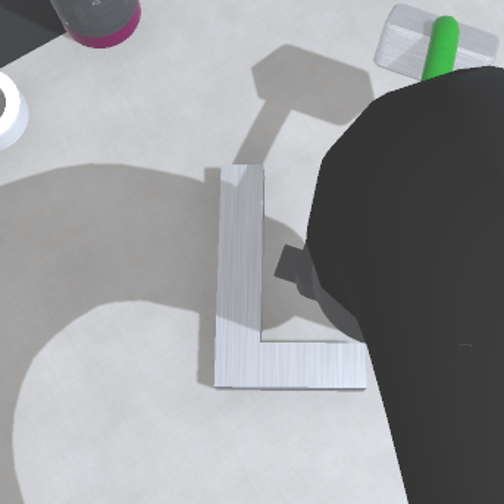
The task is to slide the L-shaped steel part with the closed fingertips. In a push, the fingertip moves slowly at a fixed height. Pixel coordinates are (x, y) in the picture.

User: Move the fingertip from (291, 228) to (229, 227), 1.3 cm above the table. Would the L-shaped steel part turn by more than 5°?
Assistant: Yes.
